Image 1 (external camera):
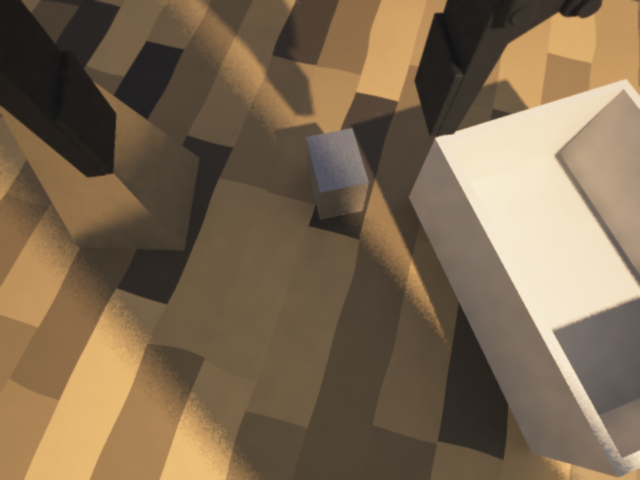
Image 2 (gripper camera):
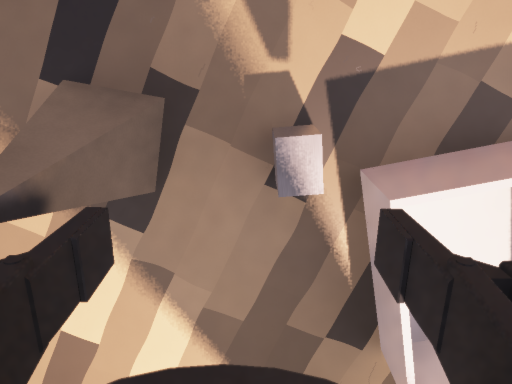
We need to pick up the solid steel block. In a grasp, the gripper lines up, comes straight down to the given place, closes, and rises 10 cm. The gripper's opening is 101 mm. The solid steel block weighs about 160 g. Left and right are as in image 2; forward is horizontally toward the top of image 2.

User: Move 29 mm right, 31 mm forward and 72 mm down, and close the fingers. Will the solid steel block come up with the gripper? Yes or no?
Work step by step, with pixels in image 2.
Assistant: Open fingertips: [205, 124] and [396, 125]
Their height above the table: 7 mm
Way in: clear.
The fingers overlap it by 23 mm from their tips.
Width at the pads: 22 mm
Once gripped, the pads press on it head-on.
Weight: about 160 g
Center of mass: [296, 159], 12 mm horizontally from the middle of where it's gripped
The pads can hold that.
Answer: Yes
